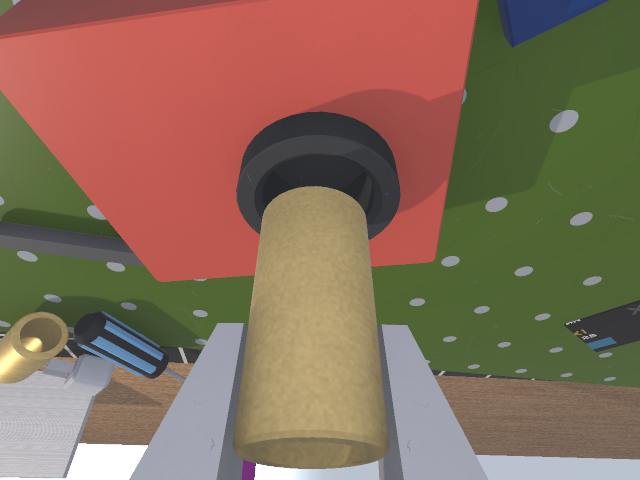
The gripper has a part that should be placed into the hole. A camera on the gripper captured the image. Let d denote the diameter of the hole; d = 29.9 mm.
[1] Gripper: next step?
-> It's lined up and straight, so push it straight in.
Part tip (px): (314, 224)
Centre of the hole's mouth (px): (318, 204)
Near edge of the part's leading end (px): (314, 186)
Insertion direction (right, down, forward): [0.00, -0.77, 0.63]
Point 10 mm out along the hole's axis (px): (318, 233)
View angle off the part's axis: 48.0°
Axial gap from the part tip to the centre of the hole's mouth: 6.9 mm
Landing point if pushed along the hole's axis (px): (314, 205)
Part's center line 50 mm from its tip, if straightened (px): (311, 442)
